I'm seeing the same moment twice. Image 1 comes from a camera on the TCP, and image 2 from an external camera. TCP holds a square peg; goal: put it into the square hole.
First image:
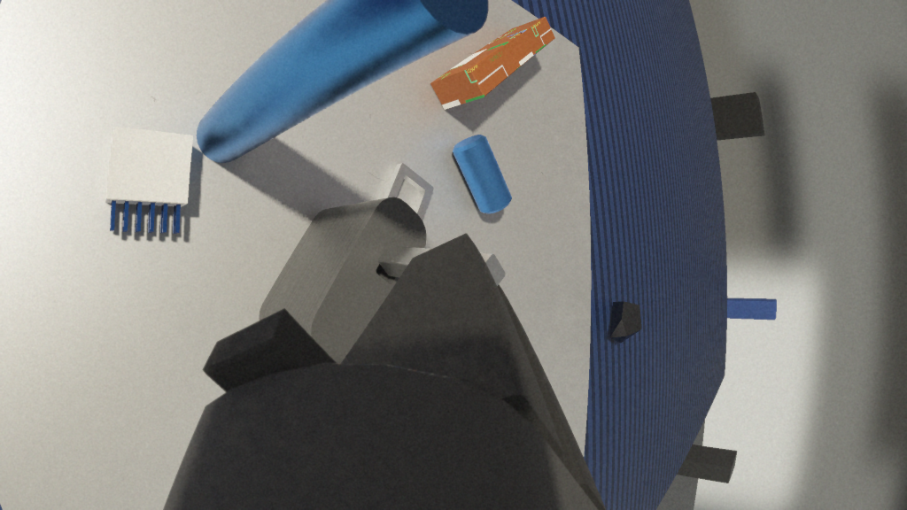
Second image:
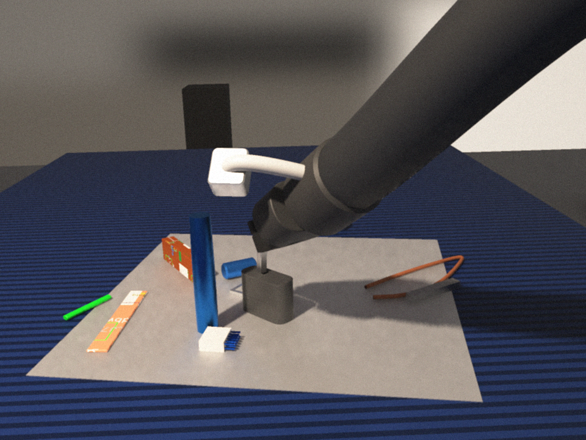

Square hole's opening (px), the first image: (388, 268)
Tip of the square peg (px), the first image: (390, 260)
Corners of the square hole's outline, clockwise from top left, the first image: (386, 251), (401, 265), (391, 285), (374, 272)
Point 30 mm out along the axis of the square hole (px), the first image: (445, 269)
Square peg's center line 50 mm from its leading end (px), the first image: (485, 273)
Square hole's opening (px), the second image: (264, 272)
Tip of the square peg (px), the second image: (261, 271)
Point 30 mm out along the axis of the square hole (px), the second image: (263, 247)
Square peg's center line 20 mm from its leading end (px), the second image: (261, 255)
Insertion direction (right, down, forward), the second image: [0.02, 0.95, 0.30]
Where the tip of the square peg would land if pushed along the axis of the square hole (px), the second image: (261, 271)
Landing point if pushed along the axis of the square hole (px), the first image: (389, 260)

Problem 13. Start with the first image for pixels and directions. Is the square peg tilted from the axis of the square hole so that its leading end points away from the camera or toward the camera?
Away

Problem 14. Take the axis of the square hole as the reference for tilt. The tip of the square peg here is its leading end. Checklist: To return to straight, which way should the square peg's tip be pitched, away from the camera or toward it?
The tip should be pitched 5° toward the camera.

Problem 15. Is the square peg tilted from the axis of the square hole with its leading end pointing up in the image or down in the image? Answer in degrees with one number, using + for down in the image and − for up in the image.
-4

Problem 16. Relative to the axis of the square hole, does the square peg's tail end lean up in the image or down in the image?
Down

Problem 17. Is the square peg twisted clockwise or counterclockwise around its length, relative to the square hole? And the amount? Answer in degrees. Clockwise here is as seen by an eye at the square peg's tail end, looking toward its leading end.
Clockwise, 13°

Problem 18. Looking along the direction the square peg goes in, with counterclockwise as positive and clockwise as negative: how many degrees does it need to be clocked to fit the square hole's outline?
13°

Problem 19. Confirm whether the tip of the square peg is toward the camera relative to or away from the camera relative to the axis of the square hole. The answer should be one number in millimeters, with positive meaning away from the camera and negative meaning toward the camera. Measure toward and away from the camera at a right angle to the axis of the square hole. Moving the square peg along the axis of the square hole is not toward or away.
0.4
